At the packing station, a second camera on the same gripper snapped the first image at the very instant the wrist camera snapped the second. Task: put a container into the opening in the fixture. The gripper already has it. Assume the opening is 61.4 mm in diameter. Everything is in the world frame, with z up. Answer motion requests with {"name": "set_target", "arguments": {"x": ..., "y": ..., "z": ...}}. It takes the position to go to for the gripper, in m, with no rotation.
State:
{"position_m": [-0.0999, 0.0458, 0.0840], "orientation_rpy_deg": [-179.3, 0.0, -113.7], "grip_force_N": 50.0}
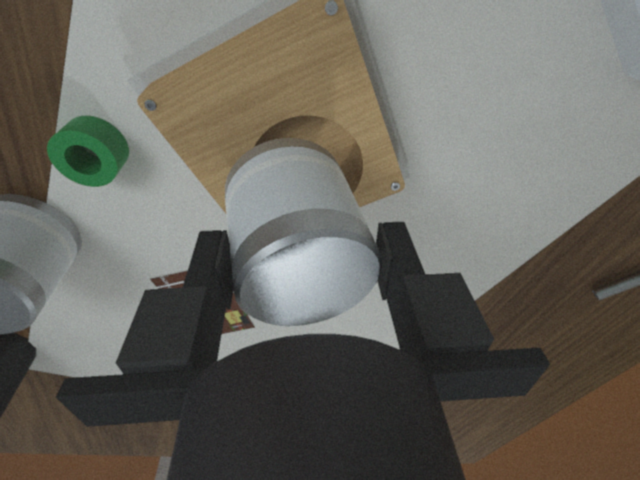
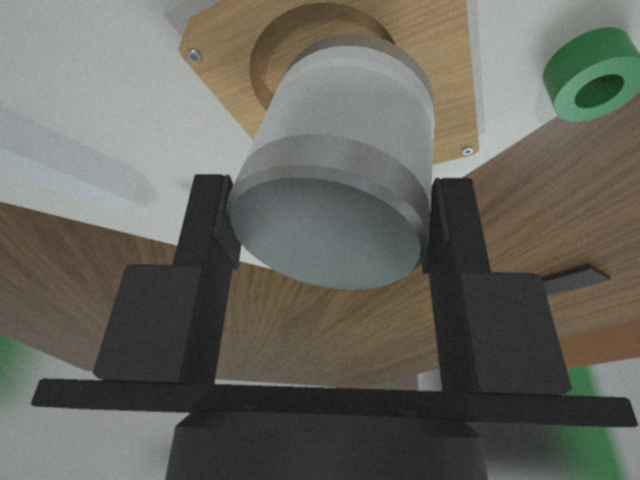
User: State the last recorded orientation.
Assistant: [-179.3, 0.0, -113.7]

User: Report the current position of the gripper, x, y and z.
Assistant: [-0.0999, 0.0458, 0.0840]
